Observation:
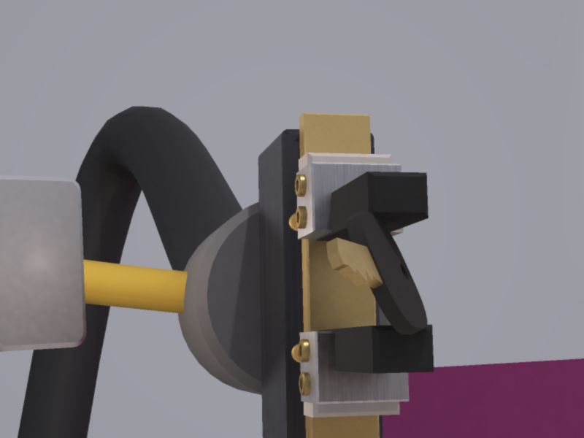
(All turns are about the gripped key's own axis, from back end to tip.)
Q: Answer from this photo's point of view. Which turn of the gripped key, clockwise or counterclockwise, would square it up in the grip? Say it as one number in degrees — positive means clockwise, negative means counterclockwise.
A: 22.4

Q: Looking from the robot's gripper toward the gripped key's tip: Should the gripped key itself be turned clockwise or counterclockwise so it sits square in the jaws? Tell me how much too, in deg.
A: counterclockwise, 22.4°

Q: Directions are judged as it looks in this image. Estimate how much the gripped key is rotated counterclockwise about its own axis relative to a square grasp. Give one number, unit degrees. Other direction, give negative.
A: 22.4

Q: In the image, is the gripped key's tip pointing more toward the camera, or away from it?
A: toward
